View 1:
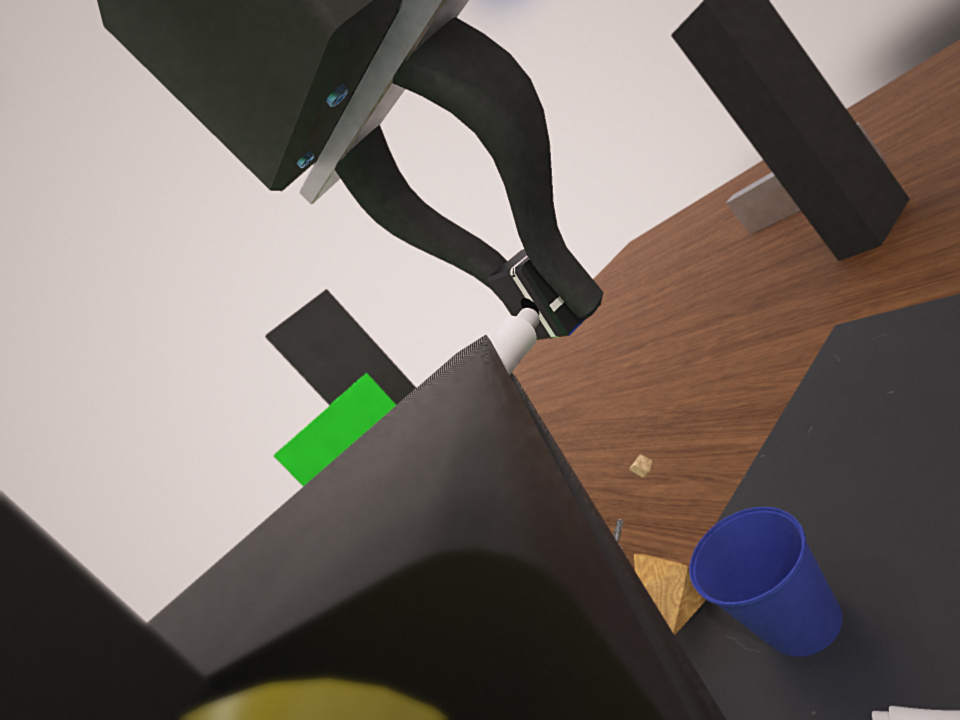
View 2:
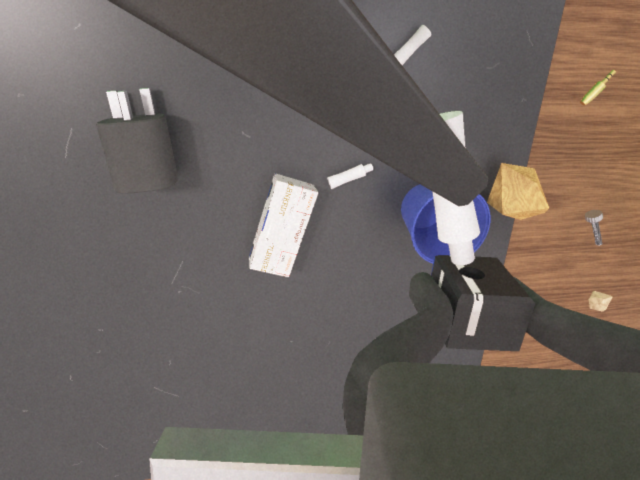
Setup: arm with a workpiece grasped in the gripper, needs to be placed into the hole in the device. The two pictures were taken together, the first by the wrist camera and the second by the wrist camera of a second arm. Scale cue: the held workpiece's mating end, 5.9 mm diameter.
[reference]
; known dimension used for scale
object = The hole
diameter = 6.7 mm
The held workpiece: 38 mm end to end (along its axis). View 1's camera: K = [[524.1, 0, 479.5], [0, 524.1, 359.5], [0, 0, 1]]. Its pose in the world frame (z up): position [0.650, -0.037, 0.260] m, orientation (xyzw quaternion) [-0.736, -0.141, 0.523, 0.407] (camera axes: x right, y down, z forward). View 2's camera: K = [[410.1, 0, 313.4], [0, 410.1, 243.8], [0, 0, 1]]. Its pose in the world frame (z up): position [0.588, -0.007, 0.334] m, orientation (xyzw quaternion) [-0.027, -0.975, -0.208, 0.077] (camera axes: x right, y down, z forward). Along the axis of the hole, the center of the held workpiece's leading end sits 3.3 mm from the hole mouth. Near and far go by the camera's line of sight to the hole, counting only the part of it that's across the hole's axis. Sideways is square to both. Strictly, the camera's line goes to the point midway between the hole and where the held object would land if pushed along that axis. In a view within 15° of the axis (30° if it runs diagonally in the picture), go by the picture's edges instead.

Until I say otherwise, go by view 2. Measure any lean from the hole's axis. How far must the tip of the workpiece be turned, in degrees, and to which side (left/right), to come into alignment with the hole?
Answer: 18 degrees, left
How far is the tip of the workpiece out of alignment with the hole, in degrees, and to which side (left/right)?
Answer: 18 degrees, right
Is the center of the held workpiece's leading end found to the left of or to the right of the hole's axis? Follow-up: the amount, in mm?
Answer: left, 3 mm
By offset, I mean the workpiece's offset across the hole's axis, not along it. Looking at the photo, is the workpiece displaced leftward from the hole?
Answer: Yes
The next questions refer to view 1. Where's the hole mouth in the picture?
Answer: (529, 307)
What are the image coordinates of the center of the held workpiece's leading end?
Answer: (529, 316)
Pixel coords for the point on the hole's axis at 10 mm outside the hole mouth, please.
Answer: (505, 329)
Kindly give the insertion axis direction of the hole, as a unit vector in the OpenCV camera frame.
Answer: [0.68, -0.61, 0.40]
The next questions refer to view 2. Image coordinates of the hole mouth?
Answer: (471, 272)
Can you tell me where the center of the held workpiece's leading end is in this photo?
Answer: (463, 259)
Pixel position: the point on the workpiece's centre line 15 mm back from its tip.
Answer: (454, 208)
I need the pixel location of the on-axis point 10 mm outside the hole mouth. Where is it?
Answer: (480, 239)
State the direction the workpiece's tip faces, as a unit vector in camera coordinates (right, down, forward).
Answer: [0.28, 0.88, 0.38]
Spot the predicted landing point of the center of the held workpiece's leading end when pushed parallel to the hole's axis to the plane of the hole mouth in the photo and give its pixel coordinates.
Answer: (460, 270)
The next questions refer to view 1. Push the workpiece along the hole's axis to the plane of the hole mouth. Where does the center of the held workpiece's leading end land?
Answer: (537, 309)
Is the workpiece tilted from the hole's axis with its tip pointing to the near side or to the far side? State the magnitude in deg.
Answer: far side, 18°
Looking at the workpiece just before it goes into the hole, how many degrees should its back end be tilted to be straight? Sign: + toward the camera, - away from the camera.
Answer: -18°
